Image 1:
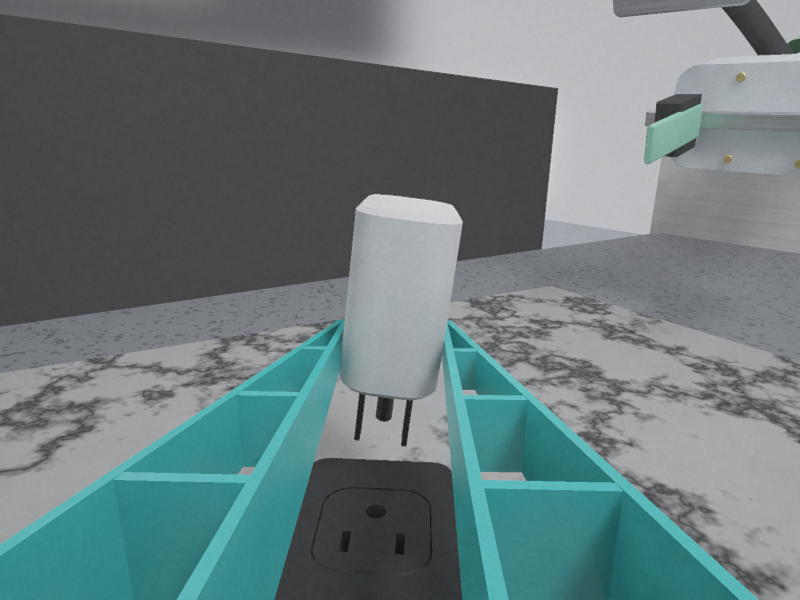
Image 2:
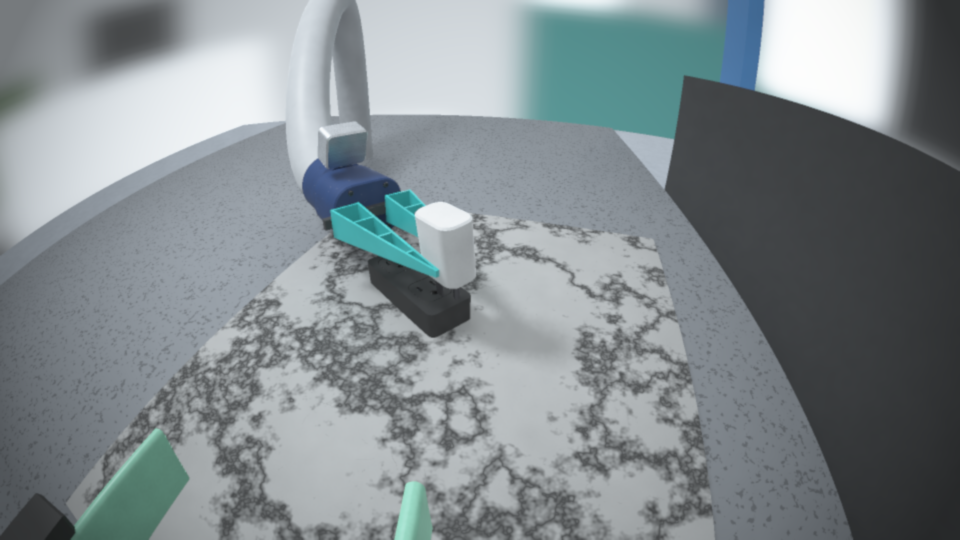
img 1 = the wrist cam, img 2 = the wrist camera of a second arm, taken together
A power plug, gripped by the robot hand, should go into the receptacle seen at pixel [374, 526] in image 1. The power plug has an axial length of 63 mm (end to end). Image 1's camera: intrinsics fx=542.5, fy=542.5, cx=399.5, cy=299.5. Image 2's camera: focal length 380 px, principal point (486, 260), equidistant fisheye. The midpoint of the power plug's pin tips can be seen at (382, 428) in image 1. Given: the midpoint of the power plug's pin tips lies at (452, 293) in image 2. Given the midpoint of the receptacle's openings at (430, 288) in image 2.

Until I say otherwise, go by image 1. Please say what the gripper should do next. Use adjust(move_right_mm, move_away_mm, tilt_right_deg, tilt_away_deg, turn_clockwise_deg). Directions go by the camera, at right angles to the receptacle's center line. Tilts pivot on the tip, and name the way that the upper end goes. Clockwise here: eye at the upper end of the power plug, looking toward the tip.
adjust(-1.5, -27.5, -5, 0, 0)
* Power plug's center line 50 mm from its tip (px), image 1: (404, 256)
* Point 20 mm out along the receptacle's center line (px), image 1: (375, 452)
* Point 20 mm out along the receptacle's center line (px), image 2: (428, 266)
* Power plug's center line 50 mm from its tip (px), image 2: (444, 232)
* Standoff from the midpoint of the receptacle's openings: 10 mm
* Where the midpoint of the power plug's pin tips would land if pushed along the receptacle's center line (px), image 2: (452, 305)
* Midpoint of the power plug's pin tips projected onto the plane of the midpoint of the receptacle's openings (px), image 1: (381, 461)
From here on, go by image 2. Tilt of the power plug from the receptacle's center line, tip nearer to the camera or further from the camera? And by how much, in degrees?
Further, 3°
